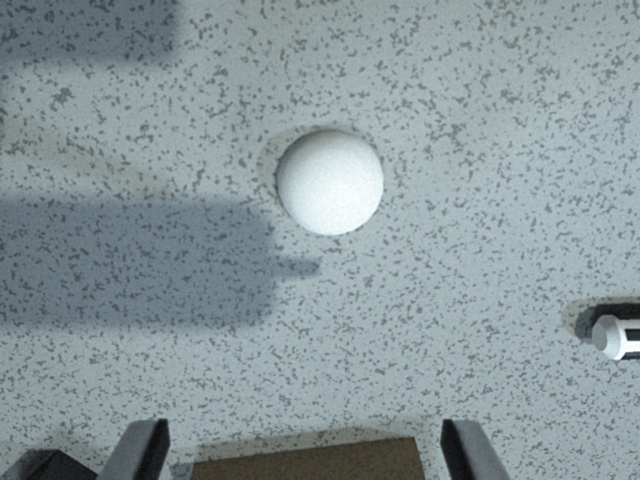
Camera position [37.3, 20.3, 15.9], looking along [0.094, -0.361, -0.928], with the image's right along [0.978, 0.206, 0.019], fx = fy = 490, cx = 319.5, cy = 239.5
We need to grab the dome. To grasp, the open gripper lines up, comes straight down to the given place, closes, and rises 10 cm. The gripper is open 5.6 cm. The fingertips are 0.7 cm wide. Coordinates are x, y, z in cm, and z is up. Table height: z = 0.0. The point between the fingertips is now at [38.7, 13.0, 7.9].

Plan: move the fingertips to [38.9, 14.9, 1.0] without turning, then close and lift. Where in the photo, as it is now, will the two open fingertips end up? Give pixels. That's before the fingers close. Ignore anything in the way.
[239, 230] and [412, 232]

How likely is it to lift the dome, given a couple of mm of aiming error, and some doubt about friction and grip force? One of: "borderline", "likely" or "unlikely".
unlikely
